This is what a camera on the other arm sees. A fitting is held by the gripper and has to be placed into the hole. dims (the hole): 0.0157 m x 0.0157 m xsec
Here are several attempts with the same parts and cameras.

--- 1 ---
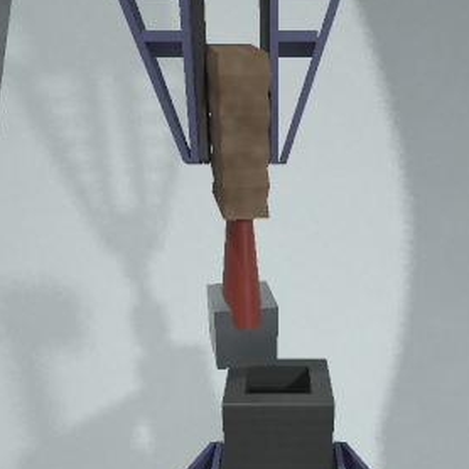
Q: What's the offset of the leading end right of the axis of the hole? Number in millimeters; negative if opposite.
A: -8.8
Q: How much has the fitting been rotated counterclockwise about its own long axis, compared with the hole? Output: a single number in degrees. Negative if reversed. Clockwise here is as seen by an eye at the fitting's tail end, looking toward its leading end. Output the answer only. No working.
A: +12
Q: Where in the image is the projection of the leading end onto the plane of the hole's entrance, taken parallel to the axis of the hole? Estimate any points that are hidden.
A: (243,365)

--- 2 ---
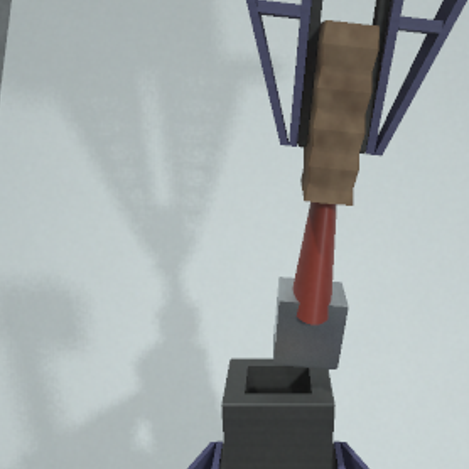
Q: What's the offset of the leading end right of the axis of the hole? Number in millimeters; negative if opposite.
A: +6.1
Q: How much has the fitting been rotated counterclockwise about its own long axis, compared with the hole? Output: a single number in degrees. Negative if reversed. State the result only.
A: 0
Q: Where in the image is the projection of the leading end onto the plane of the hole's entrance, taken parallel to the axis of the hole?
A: (303,377)

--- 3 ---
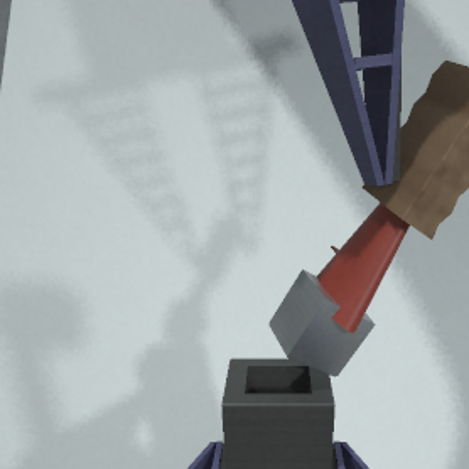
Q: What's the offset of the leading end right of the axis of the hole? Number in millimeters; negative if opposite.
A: +5.5
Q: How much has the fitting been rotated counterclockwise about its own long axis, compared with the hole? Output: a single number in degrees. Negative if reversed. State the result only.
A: +20
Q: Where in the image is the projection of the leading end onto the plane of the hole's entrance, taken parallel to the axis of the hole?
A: (300,379)

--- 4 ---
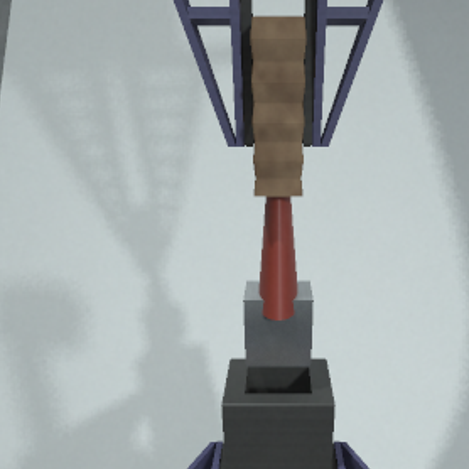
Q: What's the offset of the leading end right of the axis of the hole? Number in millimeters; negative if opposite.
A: 0.0
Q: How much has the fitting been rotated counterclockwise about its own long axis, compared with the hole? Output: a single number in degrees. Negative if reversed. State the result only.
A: 0
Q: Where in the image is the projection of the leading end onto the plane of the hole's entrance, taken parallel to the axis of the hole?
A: (278,379)

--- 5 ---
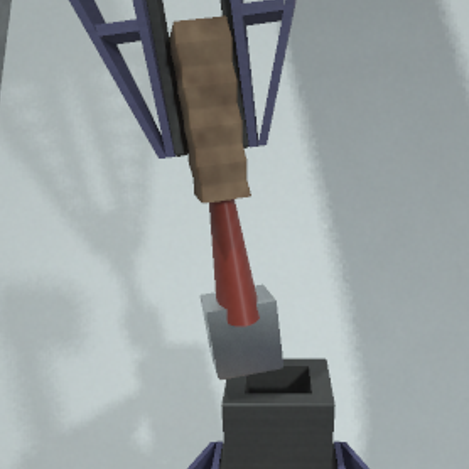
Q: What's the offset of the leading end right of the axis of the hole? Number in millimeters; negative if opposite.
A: -7.6
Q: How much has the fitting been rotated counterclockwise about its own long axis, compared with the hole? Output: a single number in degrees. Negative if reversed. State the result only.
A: +12
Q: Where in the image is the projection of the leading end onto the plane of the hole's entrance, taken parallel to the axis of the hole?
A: (247,386)

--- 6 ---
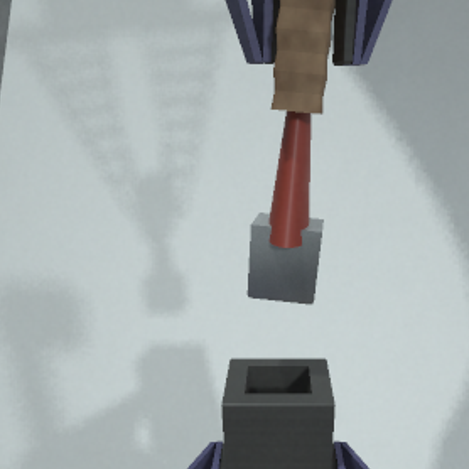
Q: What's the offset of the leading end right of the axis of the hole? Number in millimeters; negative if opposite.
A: +1.1
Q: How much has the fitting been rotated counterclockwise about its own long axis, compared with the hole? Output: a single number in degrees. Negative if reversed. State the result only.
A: -5
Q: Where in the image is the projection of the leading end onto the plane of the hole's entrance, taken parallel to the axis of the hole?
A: (282,370)

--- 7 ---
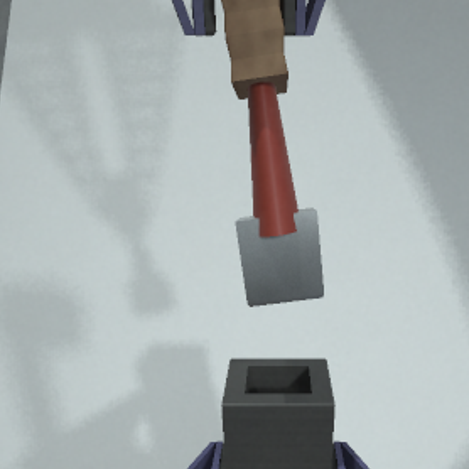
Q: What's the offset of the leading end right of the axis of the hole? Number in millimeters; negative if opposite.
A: +1.5
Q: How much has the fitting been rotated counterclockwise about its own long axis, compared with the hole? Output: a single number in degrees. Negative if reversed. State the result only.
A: +1
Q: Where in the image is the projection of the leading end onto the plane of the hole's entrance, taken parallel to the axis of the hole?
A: (284,399)
